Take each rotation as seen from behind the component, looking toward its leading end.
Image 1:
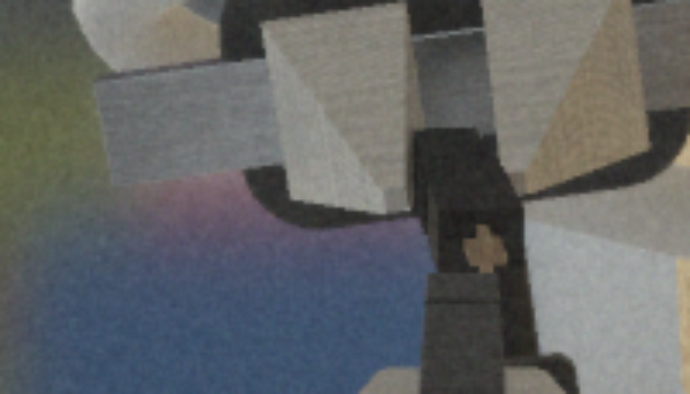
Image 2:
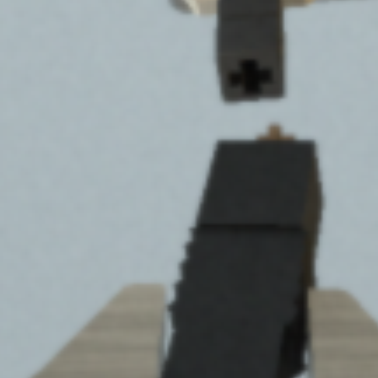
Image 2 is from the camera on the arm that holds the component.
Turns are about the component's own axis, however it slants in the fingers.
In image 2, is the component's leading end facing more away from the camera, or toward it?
away
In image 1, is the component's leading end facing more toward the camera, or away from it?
toward
